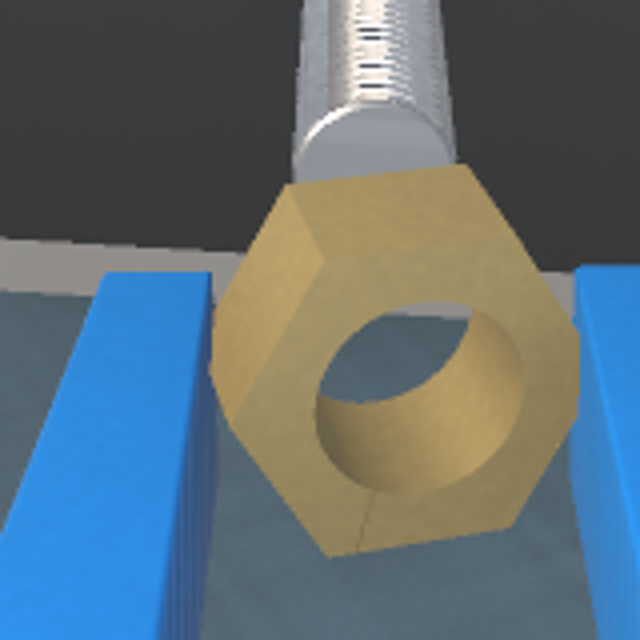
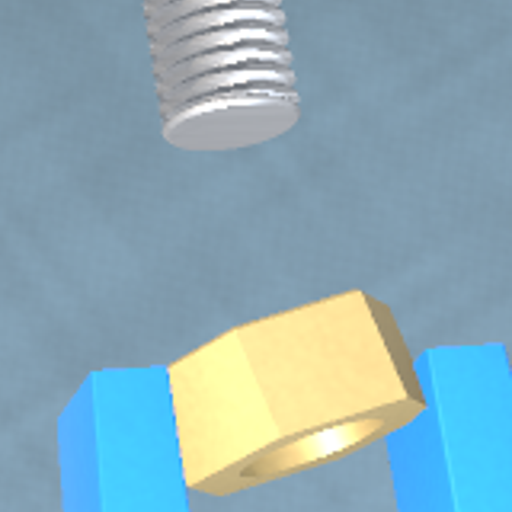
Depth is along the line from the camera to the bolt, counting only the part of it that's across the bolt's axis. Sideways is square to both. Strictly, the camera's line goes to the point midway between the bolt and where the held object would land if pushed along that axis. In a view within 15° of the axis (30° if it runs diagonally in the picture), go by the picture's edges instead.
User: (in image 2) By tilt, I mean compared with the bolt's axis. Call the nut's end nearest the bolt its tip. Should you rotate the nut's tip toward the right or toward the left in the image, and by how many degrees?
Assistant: Toward the right, 13.1°
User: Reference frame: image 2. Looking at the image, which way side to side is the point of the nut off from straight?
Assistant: Left
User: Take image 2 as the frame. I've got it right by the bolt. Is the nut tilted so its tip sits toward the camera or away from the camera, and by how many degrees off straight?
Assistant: Tip toward the camera, 5.8°
